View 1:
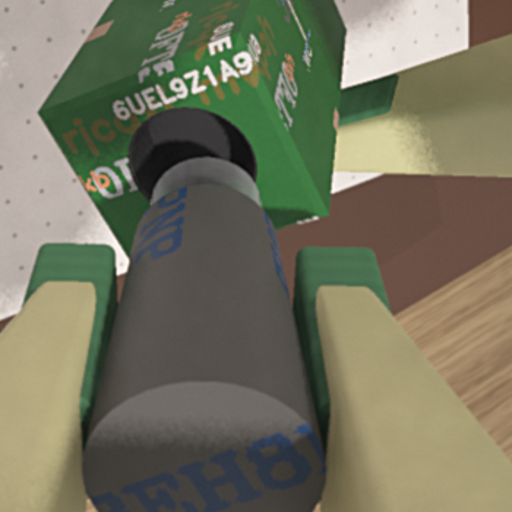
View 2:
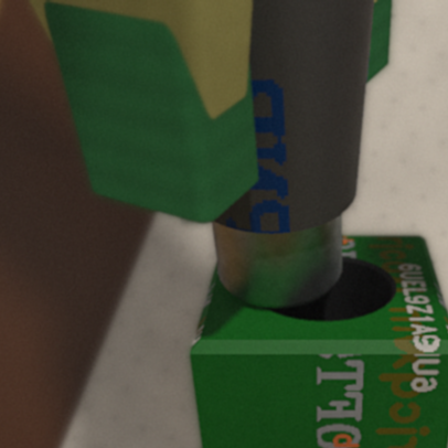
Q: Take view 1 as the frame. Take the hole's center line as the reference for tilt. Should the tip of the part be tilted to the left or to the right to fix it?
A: The tip should be tilted to the right.

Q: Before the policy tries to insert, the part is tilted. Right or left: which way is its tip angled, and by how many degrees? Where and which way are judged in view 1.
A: Left, 8 degrees

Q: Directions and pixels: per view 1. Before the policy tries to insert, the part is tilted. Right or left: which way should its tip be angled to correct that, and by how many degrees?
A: Right, 8 degrees

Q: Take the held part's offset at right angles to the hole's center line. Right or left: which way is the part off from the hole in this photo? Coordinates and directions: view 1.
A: It's off to the right.

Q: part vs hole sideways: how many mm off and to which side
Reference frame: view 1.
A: 3 mm, right

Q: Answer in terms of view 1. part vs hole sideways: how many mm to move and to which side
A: 3 mm, left

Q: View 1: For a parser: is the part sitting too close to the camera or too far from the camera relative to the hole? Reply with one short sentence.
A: It is too far from the camera.

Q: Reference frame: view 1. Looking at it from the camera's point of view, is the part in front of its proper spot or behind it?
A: behind

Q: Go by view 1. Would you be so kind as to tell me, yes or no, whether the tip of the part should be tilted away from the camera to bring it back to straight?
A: No

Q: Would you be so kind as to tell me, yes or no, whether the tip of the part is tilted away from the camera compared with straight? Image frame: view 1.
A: Yes

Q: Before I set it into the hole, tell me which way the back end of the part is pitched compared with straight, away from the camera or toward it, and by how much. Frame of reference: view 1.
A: Toward the camera by 6°
